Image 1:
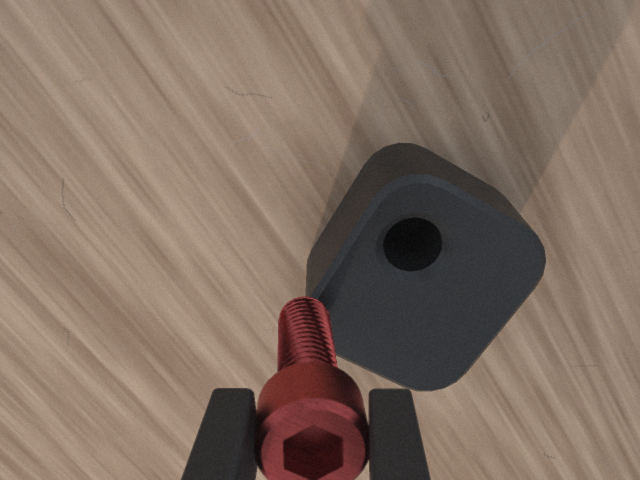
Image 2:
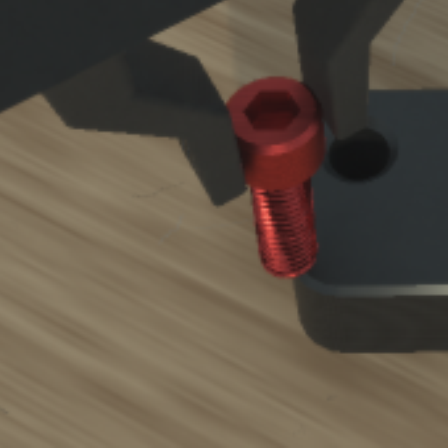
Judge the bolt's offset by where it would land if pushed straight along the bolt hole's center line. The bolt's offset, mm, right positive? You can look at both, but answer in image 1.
-26 mm

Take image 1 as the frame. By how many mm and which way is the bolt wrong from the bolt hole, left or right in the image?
26 mm left

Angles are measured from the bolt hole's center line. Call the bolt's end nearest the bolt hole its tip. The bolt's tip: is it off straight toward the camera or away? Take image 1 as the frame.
Away, by 4°.

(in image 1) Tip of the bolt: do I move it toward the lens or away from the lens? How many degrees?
Toward the lens, 4°

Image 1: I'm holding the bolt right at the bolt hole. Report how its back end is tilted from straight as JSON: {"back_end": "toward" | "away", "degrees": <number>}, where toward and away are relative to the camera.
{"back_end": "toward", "degrees": 4}

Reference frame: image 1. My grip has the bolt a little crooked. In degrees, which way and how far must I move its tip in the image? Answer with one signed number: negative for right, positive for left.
-4°

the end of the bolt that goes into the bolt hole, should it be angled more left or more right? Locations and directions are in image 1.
right

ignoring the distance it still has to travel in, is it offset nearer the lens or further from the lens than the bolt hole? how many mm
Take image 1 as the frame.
further from the lens, 13 mm

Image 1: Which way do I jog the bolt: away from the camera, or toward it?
toward
